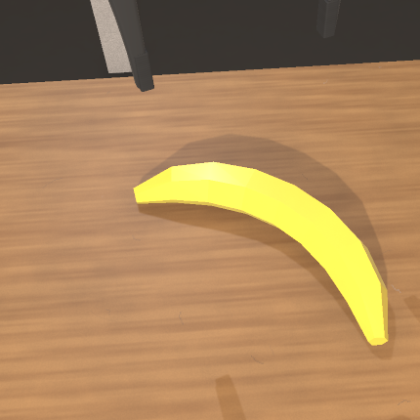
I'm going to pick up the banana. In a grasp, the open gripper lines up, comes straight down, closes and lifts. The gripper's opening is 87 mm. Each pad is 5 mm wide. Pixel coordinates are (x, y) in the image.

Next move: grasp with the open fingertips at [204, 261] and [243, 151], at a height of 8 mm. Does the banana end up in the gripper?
Yes
